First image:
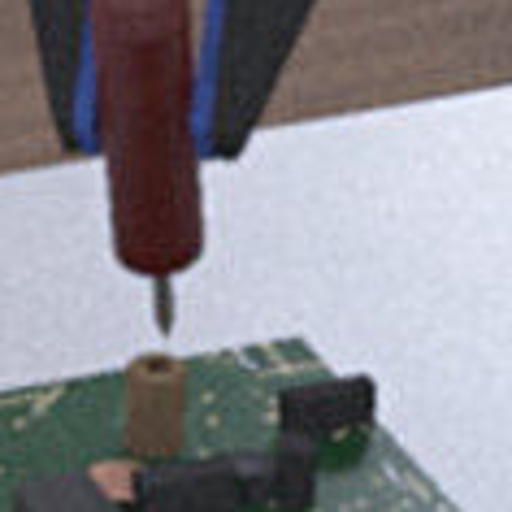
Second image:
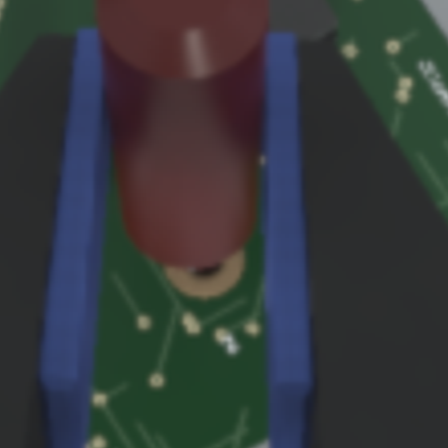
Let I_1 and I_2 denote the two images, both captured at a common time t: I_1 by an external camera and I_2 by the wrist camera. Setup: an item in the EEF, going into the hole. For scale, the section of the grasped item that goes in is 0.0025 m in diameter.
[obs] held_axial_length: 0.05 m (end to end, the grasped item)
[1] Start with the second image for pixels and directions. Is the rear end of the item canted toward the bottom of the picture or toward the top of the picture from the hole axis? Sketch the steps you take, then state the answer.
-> Tip at (191, 270)
30 mm back along its center line: (186, 128)
If it were straight, that would be at (171, 274)
The difference has a component of 147.7 px toward the top of the picture
At about 14.9 px/mm, that's 147.7 / 14.9 = 9.9 mm
Its rear end leans asin(9.9 / 30) = 19° that way, so its tip points toward the bottom of the picture
=> up
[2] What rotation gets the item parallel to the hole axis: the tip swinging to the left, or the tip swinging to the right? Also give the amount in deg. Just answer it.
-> 1° right
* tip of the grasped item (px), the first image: (166, 338)
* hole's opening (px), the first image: (156, 364)
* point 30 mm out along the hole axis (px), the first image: (163, 110)
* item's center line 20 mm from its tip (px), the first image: (156, 208)
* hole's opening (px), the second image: (203, 259)
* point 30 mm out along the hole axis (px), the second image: (187, 261)
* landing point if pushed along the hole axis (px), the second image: (192, 269)
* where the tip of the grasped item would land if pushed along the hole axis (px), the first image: (165, 360)
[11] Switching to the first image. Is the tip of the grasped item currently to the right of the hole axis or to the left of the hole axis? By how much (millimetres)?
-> 1.0 mm right
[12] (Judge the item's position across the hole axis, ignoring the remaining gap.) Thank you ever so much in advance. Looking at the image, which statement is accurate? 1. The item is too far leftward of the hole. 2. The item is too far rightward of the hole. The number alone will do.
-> 2
